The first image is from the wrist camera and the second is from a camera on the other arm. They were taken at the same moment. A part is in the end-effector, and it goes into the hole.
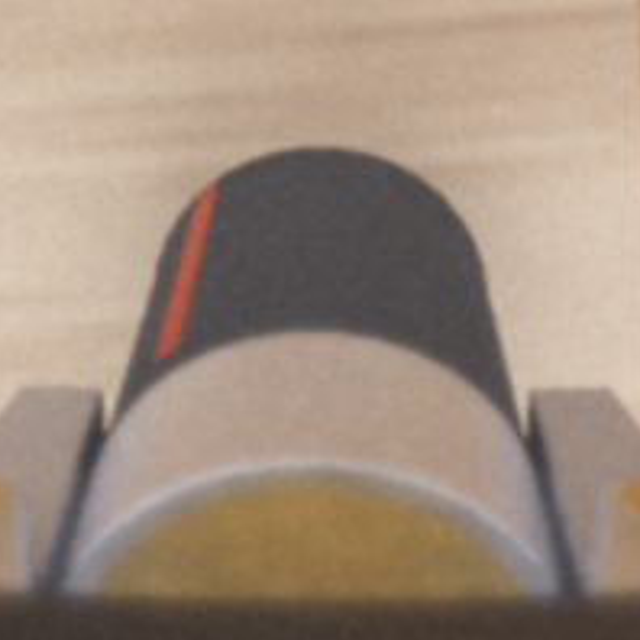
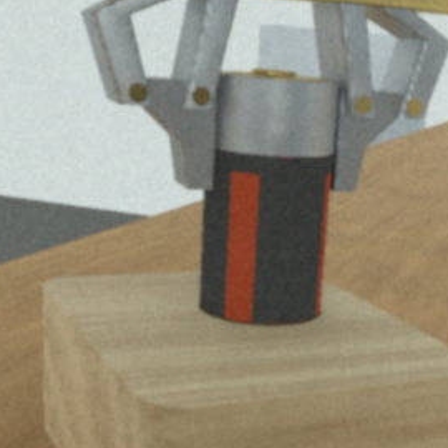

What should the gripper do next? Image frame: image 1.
It's lined up and straight, so guide it straight in.
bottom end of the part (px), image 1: (320, 305)
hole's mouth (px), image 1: (320, 306)
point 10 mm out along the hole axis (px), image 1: (318, 349)
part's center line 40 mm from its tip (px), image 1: (314, 515)
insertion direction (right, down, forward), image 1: [0.00, -0.19, 0.98]
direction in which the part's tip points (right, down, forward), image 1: [0.00, -0.19, 0.98]
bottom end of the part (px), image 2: (260, 307)
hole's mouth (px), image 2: (260, 307)
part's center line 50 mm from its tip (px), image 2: (271, 119)
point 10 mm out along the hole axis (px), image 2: (262, 272)
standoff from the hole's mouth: 0.0002 m
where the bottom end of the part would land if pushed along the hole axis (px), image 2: (260, 307)
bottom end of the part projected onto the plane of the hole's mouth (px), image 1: (320, 304)
